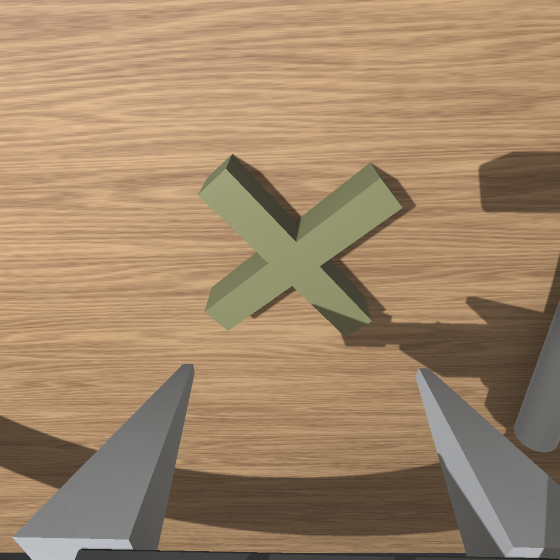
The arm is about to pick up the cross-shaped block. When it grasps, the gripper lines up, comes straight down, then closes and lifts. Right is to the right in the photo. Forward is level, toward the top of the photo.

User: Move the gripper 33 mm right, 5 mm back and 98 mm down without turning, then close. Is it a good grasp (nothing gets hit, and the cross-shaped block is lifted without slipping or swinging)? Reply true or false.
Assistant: false

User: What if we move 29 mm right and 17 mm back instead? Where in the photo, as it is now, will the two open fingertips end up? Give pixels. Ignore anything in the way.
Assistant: (267, 397) and (477, 401)

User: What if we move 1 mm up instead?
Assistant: (193, 369) and (417, 373)

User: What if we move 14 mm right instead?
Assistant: (229, 368) and (453, 372)

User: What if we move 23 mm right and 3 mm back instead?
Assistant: (251, 373) and (472, 377)
